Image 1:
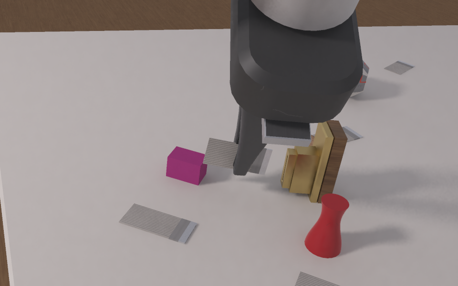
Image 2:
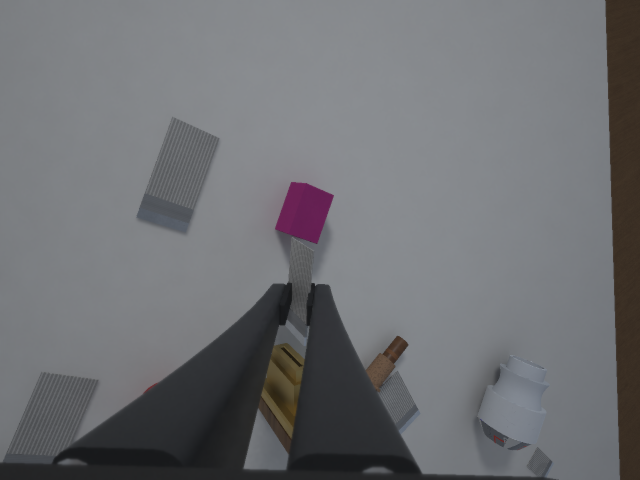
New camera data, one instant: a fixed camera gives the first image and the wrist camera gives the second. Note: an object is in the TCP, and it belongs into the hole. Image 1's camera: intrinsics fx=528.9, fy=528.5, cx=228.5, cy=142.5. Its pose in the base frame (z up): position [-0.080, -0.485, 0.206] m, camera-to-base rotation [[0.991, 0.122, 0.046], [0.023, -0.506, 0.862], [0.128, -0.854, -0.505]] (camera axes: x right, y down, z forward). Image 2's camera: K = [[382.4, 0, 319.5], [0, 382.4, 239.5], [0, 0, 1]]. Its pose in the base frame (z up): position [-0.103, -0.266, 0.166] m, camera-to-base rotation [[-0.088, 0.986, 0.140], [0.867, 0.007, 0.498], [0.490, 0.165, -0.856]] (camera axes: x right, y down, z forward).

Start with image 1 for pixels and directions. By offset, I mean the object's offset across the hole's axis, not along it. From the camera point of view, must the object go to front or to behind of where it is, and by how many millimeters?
To behind, 1.8 mm
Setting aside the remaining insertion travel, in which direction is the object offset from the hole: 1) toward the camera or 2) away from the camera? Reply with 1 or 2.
1
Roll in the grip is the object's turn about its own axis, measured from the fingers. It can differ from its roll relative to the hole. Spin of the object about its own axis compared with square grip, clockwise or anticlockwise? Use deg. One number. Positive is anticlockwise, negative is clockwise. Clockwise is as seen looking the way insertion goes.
+31
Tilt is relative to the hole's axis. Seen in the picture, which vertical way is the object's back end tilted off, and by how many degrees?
Up, 6°
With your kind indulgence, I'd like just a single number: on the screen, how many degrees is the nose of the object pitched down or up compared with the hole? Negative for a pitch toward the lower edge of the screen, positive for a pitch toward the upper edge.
-6°
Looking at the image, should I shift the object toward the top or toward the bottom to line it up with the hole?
Shift it toward the bottom of the image.
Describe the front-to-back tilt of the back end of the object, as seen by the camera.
Leaning toward the camera
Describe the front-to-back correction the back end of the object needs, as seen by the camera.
Leaning away from the camera
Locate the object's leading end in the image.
x=268, y=162
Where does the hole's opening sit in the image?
x=284, y=168
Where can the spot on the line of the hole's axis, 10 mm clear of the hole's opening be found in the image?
x=269, y=167
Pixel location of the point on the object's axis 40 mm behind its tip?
x=208, y=151
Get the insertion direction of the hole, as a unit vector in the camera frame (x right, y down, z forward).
[0.99, 0.08, 0.12]
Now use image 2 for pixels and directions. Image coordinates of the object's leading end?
x=294, y=334
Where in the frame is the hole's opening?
x=291, y=355
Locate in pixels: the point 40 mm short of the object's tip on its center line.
x=302, y=248
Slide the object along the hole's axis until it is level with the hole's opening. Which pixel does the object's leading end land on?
x=294, y=359
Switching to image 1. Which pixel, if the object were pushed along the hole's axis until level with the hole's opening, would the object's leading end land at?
x=285, y=163
